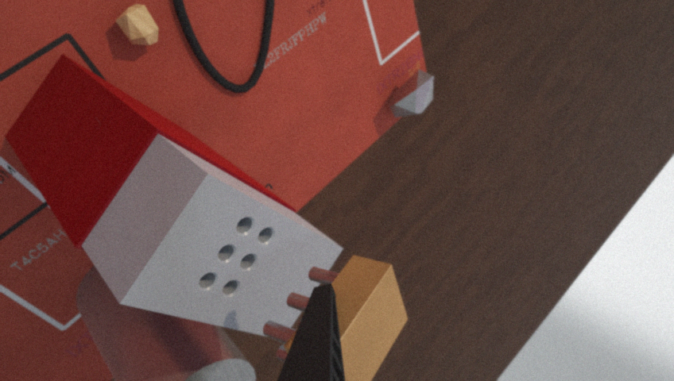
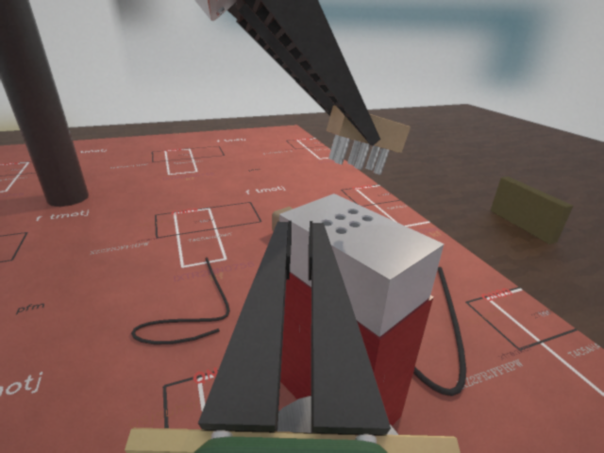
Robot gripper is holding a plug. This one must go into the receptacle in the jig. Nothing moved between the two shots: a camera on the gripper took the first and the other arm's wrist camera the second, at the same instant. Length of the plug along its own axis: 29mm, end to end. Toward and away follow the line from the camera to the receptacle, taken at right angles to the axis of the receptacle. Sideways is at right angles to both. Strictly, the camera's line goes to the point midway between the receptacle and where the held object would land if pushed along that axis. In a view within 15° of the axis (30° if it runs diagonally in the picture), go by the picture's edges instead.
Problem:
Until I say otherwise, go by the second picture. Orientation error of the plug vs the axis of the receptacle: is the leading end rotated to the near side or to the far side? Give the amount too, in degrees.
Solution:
near side, 14.6°

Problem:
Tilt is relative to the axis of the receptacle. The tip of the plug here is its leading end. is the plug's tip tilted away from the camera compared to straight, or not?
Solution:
no

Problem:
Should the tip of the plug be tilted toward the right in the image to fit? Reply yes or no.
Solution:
yes

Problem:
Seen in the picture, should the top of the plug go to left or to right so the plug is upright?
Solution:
left

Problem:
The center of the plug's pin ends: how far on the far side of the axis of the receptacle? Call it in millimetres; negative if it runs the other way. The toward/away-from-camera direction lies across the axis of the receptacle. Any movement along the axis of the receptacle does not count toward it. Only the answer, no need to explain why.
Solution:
-0.2

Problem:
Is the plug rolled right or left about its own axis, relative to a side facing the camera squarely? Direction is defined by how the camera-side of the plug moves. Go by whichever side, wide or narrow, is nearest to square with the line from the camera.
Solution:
right

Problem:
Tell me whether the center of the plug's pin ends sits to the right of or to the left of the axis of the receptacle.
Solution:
right

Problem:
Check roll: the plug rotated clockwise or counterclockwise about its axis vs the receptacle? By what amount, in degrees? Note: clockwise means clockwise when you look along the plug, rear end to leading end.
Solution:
clockwise, 31.5°

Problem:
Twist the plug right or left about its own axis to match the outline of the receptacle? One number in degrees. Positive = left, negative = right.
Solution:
-31.5
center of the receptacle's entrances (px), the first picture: (238, 258)
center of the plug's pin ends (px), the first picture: (297, 311)
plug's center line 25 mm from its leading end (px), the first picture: (360, 334)
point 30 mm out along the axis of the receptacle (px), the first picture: (285, 303)
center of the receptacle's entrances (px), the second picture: (347, 220)
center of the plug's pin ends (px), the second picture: (354, 166)
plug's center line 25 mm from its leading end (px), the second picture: (368, 122)
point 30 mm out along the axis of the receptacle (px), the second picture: (351, 175)
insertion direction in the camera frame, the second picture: [-0.03, 0.87, 0.50]
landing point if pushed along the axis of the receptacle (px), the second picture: (349, 220)
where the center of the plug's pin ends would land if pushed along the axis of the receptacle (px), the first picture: (240, 257)
